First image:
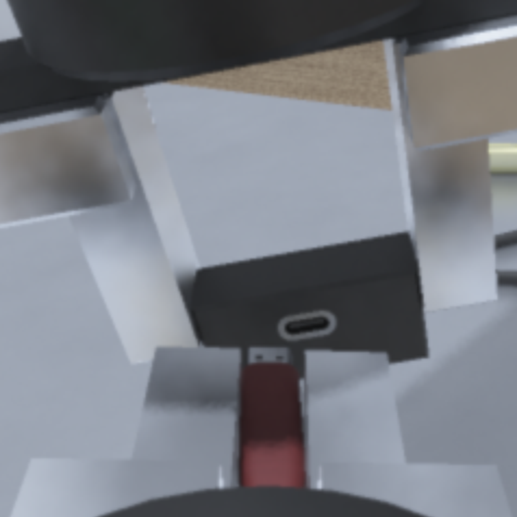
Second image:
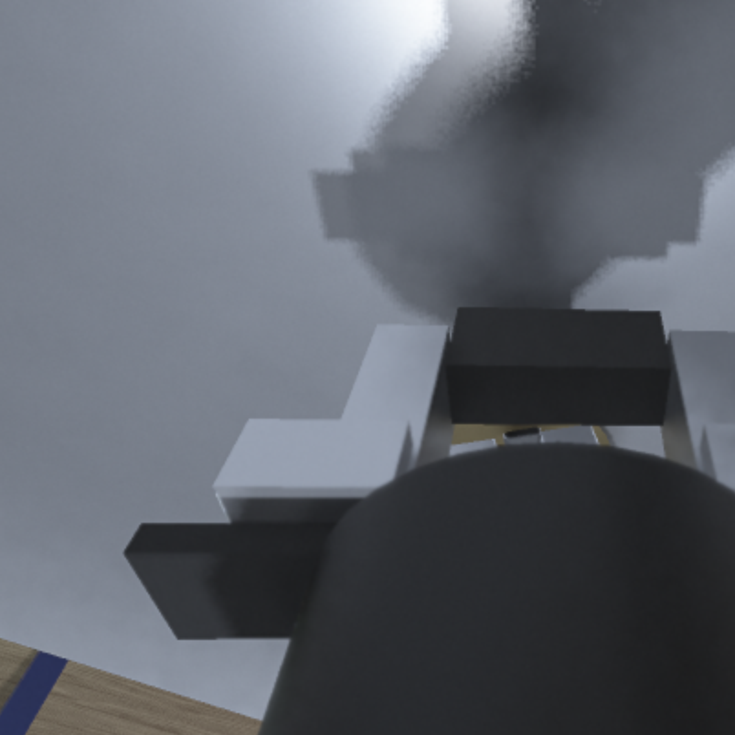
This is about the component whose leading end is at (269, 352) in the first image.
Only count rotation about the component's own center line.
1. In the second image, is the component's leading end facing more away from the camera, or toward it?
Toward

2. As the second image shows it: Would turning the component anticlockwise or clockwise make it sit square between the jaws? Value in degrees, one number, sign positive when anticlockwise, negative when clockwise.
0

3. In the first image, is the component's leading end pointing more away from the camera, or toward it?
Away
